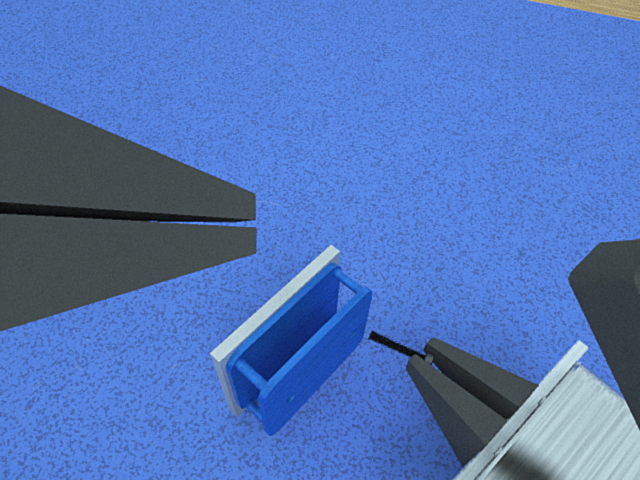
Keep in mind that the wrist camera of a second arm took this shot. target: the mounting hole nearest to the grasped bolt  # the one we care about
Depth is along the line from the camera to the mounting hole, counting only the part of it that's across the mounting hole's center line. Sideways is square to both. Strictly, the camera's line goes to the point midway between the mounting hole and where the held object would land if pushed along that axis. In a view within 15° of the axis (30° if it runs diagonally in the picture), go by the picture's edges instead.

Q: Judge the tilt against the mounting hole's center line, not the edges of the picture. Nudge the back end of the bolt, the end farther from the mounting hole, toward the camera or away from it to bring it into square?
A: Toward the camera
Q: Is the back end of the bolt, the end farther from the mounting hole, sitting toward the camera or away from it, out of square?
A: Away from it
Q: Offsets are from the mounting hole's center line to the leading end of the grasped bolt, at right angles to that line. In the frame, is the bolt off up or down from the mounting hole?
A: up
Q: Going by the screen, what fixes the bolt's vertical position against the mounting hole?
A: Bring it lower
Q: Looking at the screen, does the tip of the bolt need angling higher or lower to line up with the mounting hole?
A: Higher
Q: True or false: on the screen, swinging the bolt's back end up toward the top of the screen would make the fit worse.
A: True
